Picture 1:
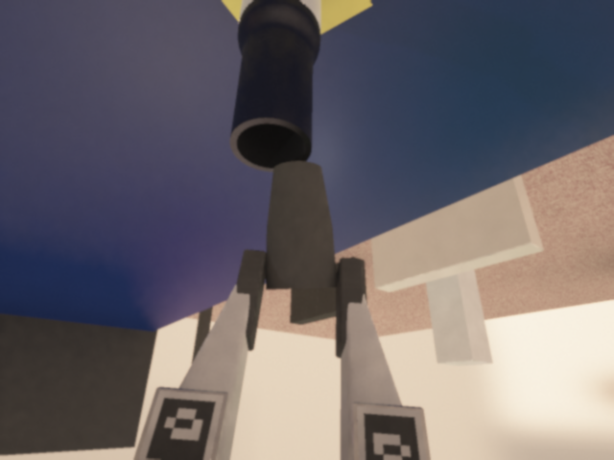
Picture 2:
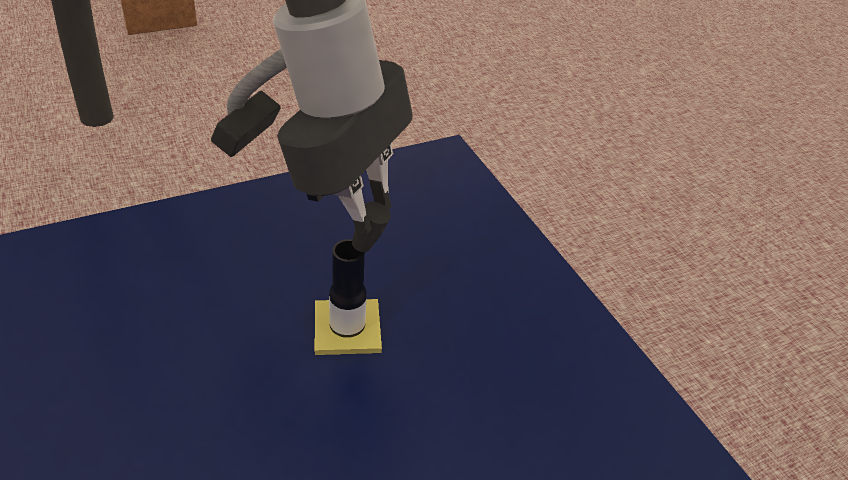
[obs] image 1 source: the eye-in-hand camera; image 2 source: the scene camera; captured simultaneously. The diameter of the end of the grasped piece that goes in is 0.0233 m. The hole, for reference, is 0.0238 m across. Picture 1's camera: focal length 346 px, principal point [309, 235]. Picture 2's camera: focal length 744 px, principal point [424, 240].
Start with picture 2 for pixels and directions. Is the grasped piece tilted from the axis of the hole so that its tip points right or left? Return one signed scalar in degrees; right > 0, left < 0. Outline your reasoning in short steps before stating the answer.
Tip at [361, 244]
30 mm back along its center line: [372, 222]
If it were straight, that would be at [362, 218]
The difference has a component of 9.9 px right
At about 1.18 px/mm, that's 9.9 / 1.18 = 8.4 mm
Its back end leans asin(8.4 / 30) = 16° that way, so its tip points left
Answer: -16
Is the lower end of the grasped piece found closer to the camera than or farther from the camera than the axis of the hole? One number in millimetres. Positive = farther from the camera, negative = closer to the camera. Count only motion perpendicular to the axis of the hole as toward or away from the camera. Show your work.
Picture 2: tip at [361, 244], hole at [348, 250]
Picture 1: tip at [297, 169], hole at [271, 148]
Let g be the gap along the axis, d the offset away from picture 2's camera, and s the offset to the right in picture 2
s ≈ 11.1 mm
In picture 2 it looks 5.4 mm out along the axis: 0.72 g + 0.69 d - 0.01 s = 5.4
In picture 1 it looks 6.7 mm out along the axis: 0.77 g - 0.38 d + 0.51 s = 6.7
Solving: g = 3.5 mm, d = 4.3 mm
Answer: 4.3
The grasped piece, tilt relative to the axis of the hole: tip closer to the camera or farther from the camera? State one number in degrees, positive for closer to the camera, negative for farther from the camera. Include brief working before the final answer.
Tip at [361, 244]
30 mm back along its center line: [372, 222]
If it were straight, that would be at [362, 218]
The difference has a component of 2.2 px closer to the camera
At about 0.78 px/mm, that's 2.2 / 0.78 = 2.8 mm
Its back end leans asin(2.8 / 30) = 5° that way, so its tip points farther from the camera
Answer: -5
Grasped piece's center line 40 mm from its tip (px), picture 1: [301, 281]
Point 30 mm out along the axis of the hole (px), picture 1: [265, 224]
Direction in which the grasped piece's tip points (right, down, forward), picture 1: [-0.04, -0.99, 0.15]
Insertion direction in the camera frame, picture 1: [0.01, -0.90, 0.43]
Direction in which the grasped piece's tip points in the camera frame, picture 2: [-0.36, 0.63, 0.69]
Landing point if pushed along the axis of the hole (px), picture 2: [361, 247]
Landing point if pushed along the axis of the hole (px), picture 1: [297, 162]
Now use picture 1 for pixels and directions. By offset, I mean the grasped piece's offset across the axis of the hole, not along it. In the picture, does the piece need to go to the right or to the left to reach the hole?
It needs to go to the left.
